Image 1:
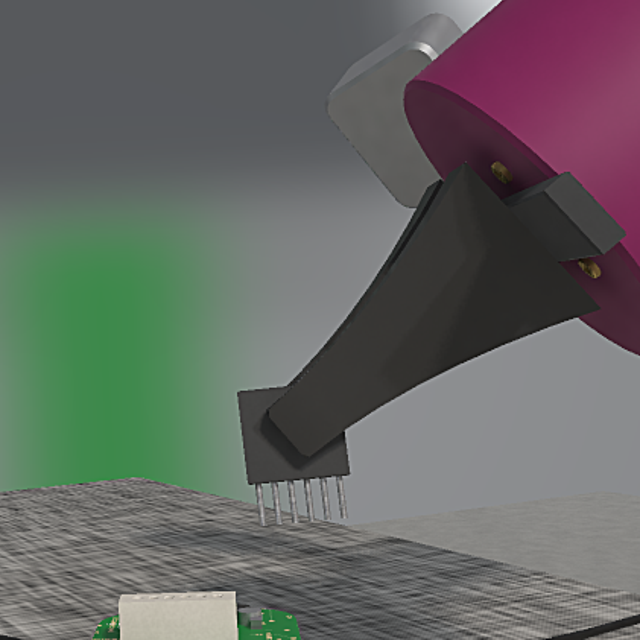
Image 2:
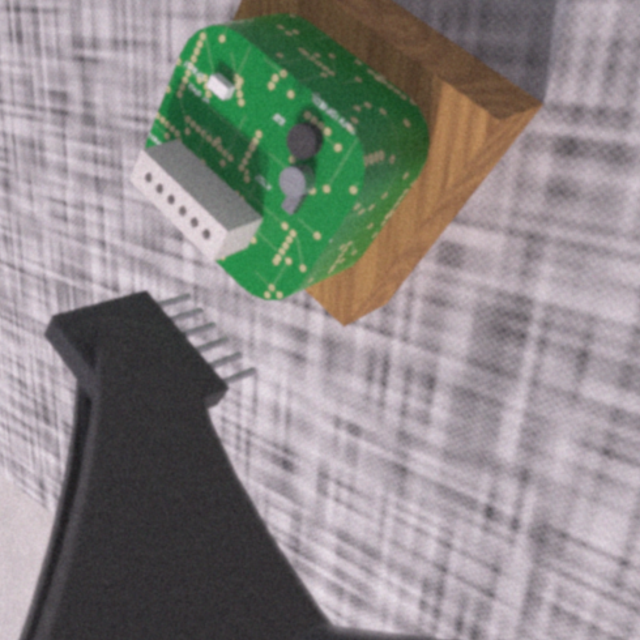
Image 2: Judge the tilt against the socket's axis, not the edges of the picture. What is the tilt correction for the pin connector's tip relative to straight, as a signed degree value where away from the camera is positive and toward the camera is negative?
-3°
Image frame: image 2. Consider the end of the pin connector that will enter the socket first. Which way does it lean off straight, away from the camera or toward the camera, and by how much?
Away from the camera, 3°
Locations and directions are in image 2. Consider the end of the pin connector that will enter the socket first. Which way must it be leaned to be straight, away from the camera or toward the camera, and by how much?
Toward the camera, 3°
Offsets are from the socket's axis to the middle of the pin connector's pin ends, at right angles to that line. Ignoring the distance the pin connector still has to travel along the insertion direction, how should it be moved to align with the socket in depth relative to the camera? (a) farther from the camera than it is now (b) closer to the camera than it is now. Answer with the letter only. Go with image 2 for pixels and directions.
a
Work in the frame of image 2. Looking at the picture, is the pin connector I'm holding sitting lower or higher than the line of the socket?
lower
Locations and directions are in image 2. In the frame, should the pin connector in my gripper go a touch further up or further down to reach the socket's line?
up
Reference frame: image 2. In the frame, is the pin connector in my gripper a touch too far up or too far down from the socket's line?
down
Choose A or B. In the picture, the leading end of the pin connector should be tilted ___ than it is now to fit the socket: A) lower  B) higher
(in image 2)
B
